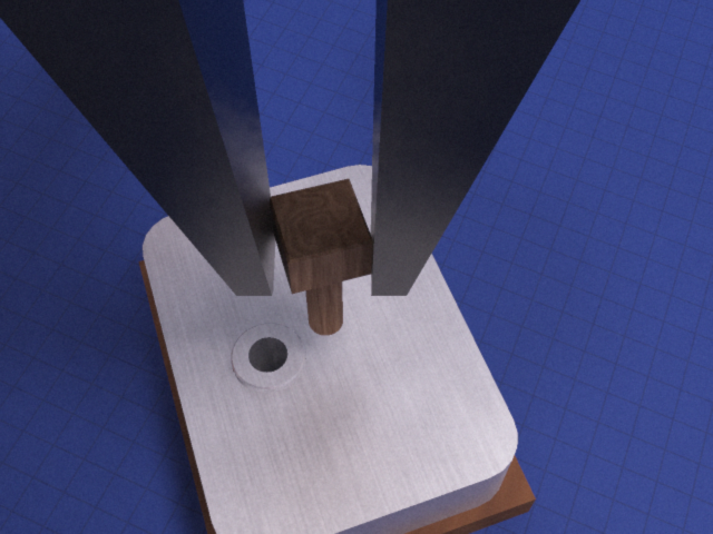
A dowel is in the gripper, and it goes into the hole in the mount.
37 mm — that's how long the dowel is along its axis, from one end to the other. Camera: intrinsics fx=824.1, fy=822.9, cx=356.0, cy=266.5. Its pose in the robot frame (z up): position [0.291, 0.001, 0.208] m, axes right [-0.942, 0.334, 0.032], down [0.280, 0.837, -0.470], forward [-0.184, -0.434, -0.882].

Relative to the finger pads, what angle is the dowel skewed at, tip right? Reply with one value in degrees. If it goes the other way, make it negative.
0
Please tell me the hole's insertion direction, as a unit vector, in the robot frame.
[0.00, 0.10, -1.00]
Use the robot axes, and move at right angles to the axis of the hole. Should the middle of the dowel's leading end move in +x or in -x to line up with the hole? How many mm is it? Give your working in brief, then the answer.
Move right ≈ -14.0 mm, along [-0.98, 0.19, 0.02]
Move away from the camera ≈ 0.8 mm, along [-0.19, -0.98, -0.10]
x: -14.0 × -0.98 + 0.8 × -0.19 = 13.6 mm
Final answer: +x, 13.6 mm
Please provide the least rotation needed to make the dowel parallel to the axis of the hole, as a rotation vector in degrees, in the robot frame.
[-1, 0, 0]
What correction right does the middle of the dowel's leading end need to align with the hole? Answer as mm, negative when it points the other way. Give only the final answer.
-14.0
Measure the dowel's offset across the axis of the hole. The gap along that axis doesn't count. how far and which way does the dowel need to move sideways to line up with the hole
14.0 mm left
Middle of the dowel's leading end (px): (325, 320)
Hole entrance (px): (268, 354)
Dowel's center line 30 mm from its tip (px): (321, 240)
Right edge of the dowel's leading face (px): (343, 318)
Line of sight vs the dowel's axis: 30°
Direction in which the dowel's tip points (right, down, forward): [0.00, 0.56, 0.83]
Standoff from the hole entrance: 13.8 mm
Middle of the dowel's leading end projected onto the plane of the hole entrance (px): (327, 349)
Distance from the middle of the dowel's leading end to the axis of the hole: 14.0 mm
